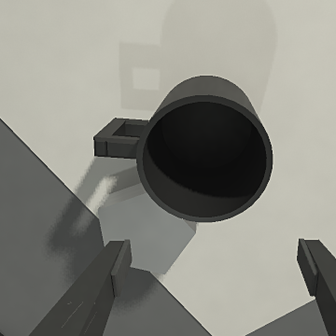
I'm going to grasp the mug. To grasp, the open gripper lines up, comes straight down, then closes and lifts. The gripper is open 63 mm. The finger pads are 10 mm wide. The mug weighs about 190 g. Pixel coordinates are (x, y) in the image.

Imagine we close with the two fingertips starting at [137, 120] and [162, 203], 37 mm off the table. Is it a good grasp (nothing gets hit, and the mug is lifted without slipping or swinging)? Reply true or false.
true
